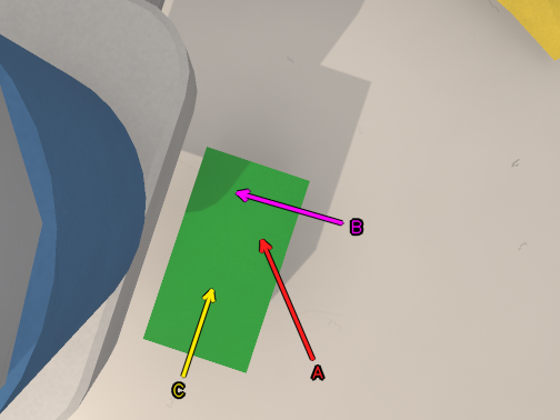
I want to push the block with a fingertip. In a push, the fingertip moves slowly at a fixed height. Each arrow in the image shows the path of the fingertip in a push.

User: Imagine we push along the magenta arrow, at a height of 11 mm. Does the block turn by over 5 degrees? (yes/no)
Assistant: yes
